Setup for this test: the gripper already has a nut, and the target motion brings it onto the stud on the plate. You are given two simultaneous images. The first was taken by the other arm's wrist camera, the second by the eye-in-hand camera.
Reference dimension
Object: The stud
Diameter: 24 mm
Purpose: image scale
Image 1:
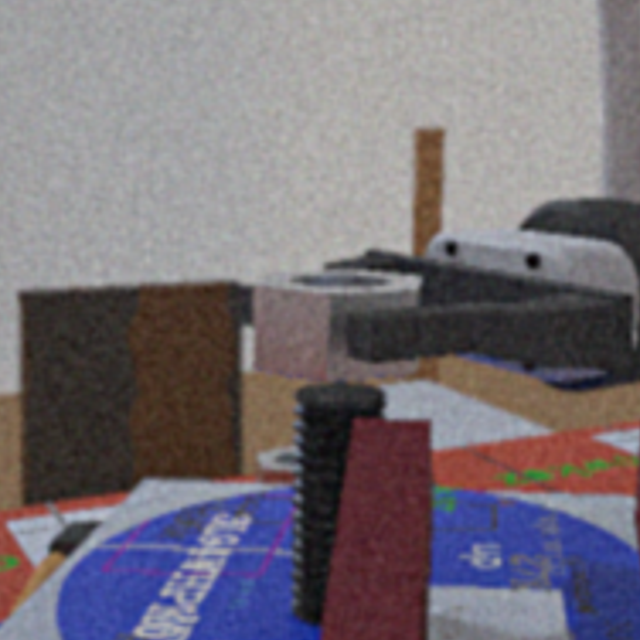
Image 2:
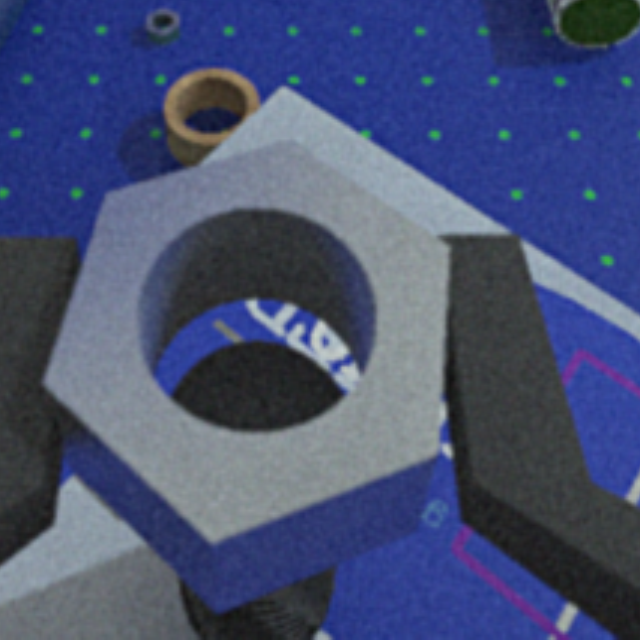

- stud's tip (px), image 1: (340, 391)
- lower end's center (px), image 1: (339, 362)
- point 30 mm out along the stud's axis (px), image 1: (342, 271)
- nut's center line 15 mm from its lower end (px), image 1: (340, 302)
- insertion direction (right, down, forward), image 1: [-0.03, 0.99, 0.12]
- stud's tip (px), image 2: (256, 428)
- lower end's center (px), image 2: (256, 399)
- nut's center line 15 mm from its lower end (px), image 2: (256, 336)
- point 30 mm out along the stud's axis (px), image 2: (256, 302)
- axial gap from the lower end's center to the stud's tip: 7 mm
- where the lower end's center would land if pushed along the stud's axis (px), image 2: (256, 425)
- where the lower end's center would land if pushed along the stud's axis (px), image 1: (339, 391)
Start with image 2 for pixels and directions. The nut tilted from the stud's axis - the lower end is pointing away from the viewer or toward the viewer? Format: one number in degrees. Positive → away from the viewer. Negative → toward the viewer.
0
